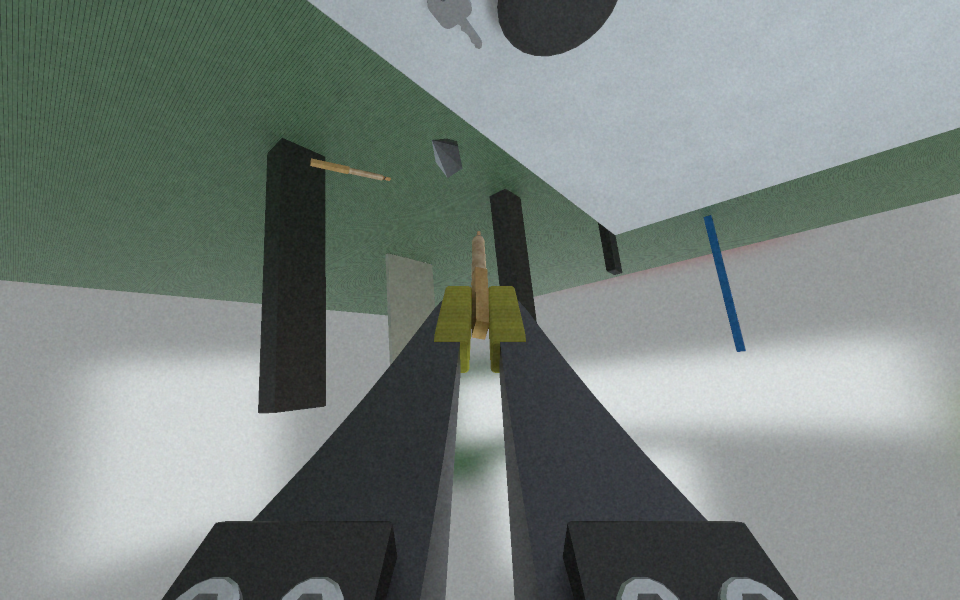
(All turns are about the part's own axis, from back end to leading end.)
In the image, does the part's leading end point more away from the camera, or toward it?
away
